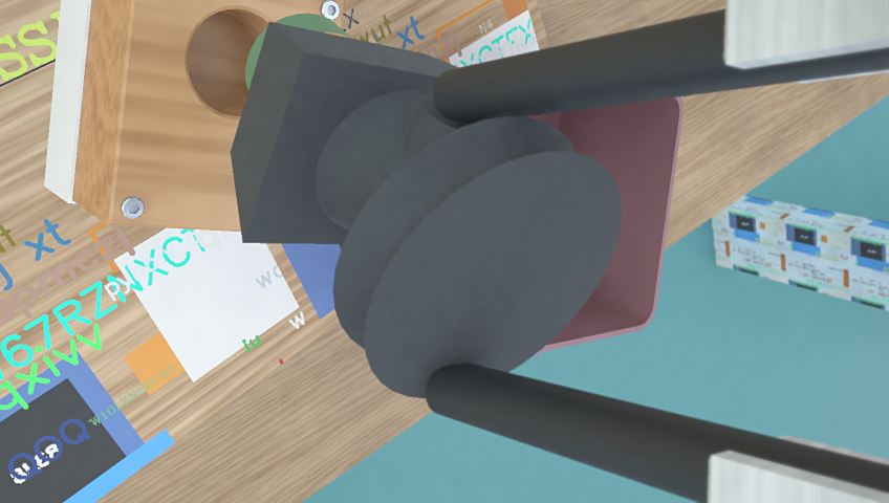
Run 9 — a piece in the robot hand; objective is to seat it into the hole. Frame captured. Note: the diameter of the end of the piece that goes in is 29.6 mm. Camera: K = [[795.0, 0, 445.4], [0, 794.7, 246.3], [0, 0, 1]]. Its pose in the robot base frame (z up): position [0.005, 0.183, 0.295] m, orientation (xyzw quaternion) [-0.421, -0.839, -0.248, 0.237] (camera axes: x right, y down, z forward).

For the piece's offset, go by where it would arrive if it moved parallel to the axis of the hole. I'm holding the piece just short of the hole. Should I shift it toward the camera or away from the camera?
I should shift it toward the camera.
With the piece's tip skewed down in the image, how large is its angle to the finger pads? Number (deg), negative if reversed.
-33
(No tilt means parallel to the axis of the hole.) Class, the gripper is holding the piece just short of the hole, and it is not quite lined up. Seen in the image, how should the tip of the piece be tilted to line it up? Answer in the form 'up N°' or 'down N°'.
down 23°
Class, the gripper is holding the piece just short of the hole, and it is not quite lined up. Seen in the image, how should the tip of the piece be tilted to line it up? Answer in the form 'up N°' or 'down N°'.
down 23°
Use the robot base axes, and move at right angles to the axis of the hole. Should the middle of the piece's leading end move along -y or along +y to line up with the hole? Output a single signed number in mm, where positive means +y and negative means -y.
-2.4
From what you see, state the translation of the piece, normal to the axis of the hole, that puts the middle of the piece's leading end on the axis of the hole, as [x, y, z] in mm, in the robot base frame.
[3.1, -2.4, 0.0]
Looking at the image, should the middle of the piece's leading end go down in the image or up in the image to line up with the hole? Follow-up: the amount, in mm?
down, 1.1 mm
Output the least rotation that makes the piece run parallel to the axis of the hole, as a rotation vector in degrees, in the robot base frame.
[13, -19, 0]
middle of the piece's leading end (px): (297, 65)
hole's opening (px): (240, 63)
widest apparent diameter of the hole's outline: 108 px
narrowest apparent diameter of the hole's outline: 99 px
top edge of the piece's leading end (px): (310, 14)
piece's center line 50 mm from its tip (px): (388, 162)
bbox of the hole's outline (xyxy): [188, 9, 288, 116]
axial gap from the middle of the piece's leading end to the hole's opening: 27.9 mm
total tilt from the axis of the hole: 23°
